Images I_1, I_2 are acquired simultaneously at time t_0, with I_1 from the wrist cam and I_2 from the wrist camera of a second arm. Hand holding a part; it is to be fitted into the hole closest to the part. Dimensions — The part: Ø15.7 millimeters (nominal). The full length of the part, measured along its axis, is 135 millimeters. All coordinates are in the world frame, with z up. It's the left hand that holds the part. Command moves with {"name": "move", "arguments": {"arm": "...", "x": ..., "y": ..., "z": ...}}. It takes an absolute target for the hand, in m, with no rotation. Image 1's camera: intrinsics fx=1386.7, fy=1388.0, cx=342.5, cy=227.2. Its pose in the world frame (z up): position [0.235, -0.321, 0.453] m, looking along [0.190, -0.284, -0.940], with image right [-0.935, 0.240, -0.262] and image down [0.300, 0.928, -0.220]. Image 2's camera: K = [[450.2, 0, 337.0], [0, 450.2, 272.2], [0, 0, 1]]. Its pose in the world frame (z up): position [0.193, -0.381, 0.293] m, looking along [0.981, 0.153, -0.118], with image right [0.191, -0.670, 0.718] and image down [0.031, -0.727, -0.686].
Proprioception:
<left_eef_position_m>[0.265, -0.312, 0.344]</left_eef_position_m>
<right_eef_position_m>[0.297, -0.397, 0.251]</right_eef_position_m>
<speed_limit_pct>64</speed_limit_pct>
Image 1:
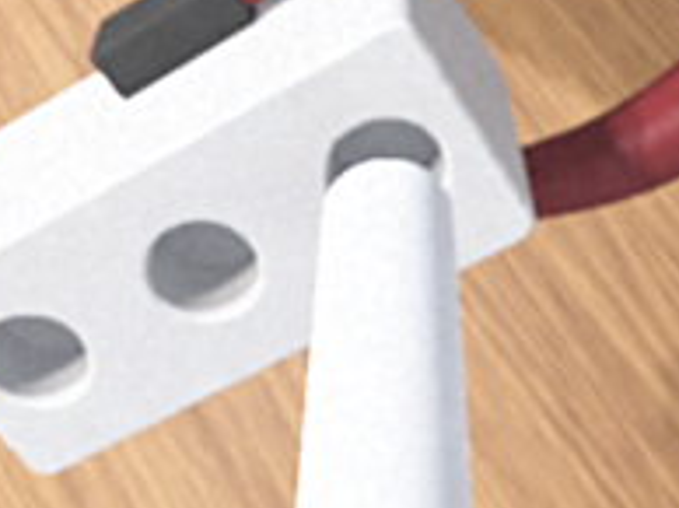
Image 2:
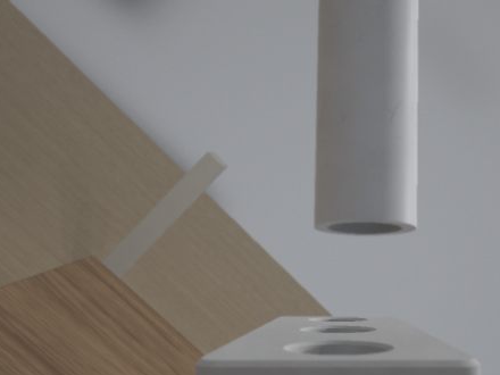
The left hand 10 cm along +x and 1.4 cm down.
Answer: {"name": "move", "arguments": {"arm": "left", "x": 0.365, "y": -0.312, "z": 0.330}}

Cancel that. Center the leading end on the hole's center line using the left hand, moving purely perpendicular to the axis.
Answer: {"name": "move", "arguments": {"arm": "left", "x": 0.266, "y": -0.309, "z": 0.341}}
